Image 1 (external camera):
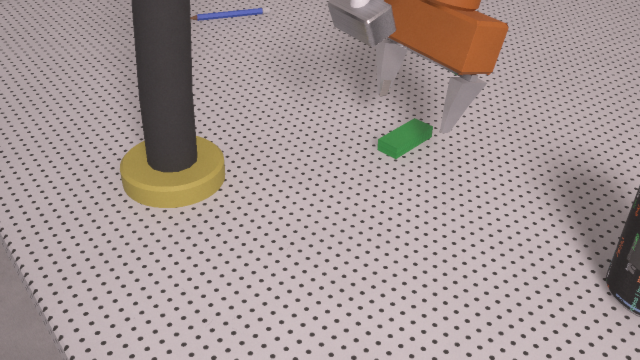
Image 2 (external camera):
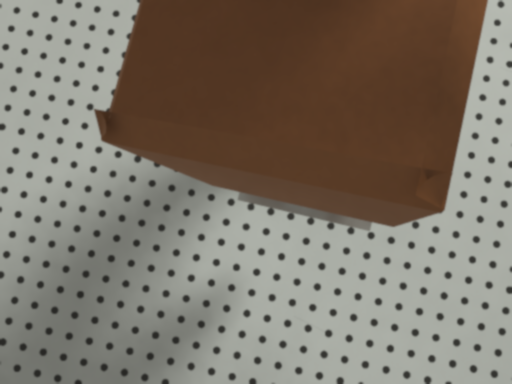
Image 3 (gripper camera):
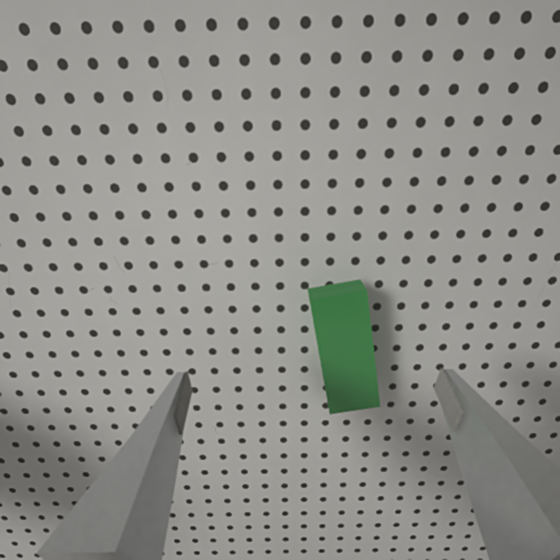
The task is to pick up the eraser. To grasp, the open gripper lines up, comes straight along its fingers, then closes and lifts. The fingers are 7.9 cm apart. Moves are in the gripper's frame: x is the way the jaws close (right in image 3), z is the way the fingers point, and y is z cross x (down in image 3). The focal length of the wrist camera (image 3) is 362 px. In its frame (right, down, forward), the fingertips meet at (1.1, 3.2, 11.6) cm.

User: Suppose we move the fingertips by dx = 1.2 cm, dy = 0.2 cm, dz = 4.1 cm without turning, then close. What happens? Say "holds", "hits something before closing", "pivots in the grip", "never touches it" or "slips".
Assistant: holds
